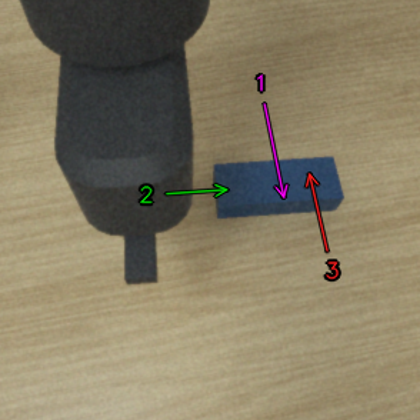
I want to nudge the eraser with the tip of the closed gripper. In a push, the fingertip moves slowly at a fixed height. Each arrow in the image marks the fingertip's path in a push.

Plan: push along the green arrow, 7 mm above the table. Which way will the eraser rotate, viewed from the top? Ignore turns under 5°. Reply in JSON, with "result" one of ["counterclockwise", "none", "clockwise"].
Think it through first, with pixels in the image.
The push goes from [166, 193] to [226, 189].
In the image, it goes mostly right.
The center of mass is at [275, 187].
The push's line passes through the center of mass.
Pushing right, through the center of mass, slides it with almost no turn.
Answer: {"result": "none"}
